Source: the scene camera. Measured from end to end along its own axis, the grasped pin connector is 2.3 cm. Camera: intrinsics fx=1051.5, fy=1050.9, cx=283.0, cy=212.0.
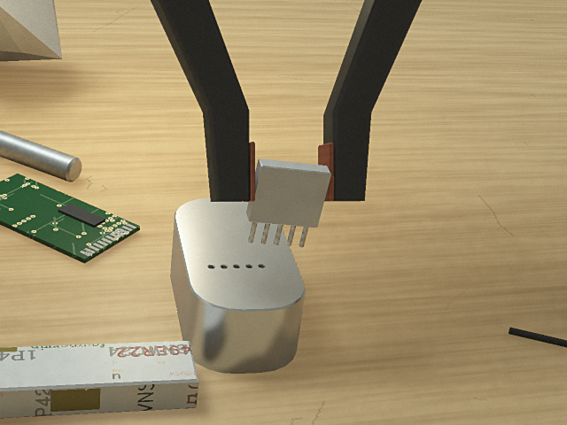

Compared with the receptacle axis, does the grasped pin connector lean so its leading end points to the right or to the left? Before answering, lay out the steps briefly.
Leading end at [276, 243]
20 mm back along its center line: [292, 176]
If it were straight, that would be at [284, 176]
The difference has a component of 8.0 px to the right
At about 3.92 px/mm, that's 8.0 / 3.92 = 2.0 mm
Its top leans asin(2.0 / 20) = 6° that way, so its leading end points to the left
=> left

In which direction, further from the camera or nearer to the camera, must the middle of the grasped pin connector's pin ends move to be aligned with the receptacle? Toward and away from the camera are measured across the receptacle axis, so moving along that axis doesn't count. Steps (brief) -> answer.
Leading end at [276, 243], receptacle at [236, 266]
Gap along the axis ≈ 11.8 mm
Pushed straight in, it lands at [271, 281]
Its miss has a component of 11.0 px nearer to the camera
Scale that way ≈ 1.98 px/mm
Offset = 11.0 / 1.98 = 5.6 mm
=> further

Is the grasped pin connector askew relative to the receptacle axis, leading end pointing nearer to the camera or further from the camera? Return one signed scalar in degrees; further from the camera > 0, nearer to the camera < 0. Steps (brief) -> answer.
If it were straight, the grasped pin connector would be seen about 59° from end-on
It's seen about 62° from end-on
Its top leans 62 - 59 = 3° further from the camera, so its leading end points nearer to the camera
=> -3
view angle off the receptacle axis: 58°
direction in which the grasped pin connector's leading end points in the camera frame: [-0.21, 0.87, 0.45]
